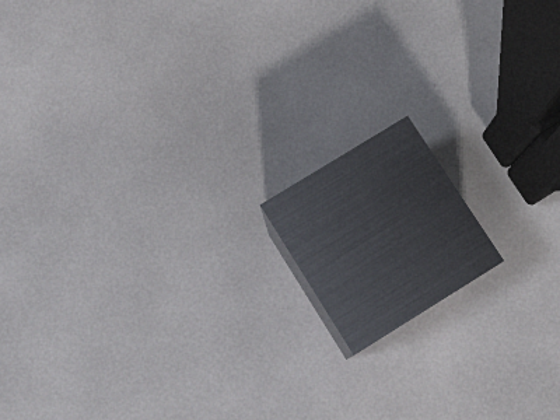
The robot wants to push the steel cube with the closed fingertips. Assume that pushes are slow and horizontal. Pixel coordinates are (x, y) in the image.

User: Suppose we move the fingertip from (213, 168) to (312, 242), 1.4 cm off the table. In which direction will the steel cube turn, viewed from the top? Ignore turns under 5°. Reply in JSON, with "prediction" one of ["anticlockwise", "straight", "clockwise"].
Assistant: {"prediction": "anticlockwise"}
